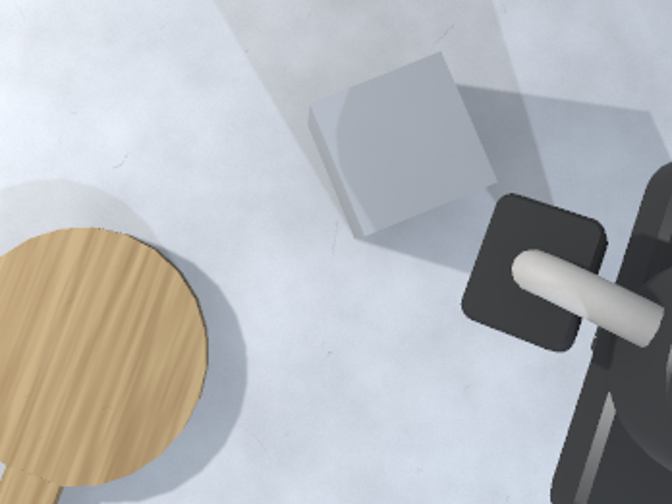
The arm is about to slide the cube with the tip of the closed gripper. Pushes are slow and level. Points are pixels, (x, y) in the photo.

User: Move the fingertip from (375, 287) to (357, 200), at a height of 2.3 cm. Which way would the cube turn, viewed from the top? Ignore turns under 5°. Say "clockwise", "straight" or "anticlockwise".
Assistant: clockwise
